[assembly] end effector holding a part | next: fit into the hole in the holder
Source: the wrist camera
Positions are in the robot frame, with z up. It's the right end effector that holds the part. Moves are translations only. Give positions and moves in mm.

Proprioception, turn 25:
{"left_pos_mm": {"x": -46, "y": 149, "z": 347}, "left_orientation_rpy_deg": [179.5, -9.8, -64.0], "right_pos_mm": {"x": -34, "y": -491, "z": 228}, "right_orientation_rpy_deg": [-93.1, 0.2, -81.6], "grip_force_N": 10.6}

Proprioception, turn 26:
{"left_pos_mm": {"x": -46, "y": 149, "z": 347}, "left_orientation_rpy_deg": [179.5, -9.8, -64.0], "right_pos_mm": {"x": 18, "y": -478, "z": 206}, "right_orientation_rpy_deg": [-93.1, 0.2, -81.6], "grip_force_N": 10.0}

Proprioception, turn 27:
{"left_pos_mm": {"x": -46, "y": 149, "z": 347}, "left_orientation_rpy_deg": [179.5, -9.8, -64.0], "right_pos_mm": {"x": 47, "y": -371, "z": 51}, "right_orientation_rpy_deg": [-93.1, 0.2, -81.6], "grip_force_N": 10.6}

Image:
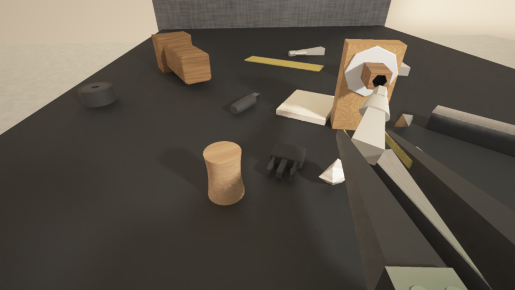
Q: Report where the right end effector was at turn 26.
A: {"x": 18, "y": -478, "z": 206}
